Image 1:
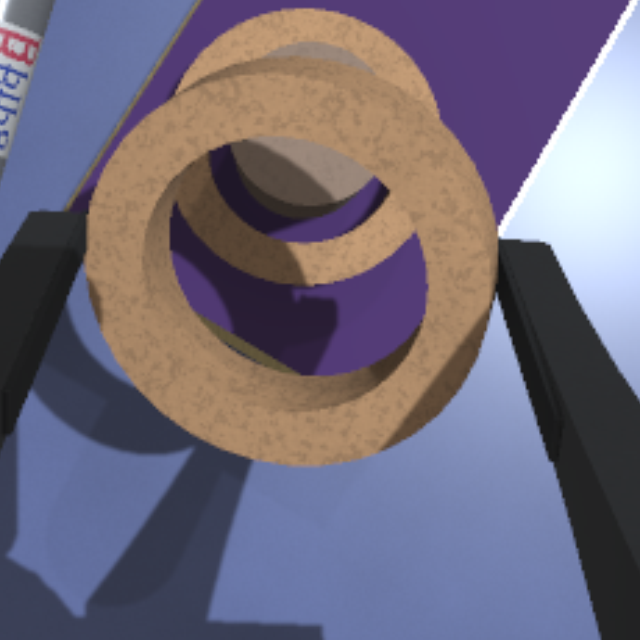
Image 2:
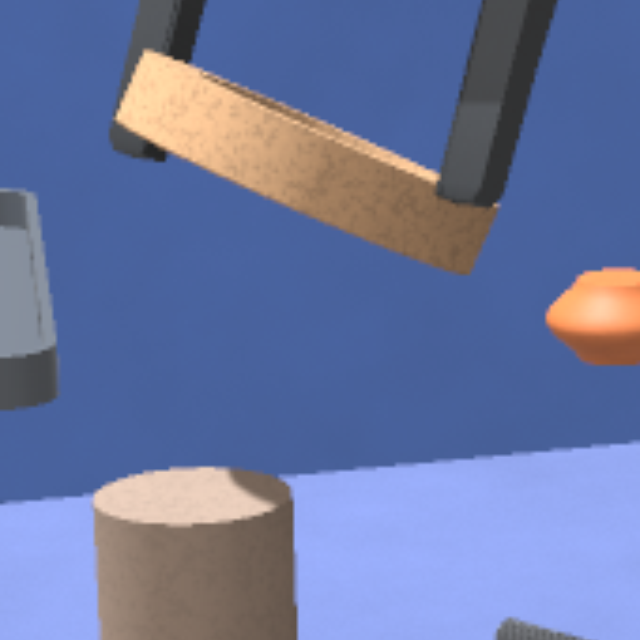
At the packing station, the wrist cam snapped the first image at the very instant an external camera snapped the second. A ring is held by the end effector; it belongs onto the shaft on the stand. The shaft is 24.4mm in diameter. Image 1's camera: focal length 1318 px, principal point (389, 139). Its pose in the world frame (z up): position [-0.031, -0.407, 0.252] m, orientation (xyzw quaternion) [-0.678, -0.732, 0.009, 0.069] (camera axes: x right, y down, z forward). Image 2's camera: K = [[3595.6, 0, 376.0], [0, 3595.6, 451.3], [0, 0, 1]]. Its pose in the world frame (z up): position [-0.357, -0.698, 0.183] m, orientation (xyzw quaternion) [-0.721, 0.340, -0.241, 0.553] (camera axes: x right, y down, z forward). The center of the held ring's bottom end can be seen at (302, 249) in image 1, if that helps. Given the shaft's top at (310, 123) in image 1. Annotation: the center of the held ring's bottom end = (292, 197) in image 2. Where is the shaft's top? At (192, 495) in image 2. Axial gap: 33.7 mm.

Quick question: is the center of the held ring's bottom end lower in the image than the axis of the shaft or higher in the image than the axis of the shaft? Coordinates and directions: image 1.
Lower
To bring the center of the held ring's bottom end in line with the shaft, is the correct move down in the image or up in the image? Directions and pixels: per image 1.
Up
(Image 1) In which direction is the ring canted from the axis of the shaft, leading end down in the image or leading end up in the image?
Up
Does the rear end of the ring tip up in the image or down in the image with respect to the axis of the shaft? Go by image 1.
Down
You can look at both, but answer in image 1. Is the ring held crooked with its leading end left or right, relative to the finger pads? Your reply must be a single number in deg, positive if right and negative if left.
14
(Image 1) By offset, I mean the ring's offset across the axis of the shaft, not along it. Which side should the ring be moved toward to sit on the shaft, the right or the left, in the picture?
right
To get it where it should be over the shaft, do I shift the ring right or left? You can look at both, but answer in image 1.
right
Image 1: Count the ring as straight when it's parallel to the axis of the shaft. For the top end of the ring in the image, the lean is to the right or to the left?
left
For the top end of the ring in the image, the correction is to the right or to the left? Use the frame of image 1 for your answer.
right
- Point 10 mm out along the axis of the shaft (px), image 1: (312, 114)
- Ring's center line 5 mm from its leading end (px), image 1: (291, 264)
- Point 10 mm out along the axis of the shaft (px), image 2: (189, 416)
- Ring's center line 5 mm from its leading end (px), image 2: (309, 160)
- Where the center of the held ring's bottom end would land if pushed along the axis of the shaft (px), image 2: (301, 460)
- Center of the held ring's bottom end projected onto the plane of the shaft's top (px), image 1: (296, 254)
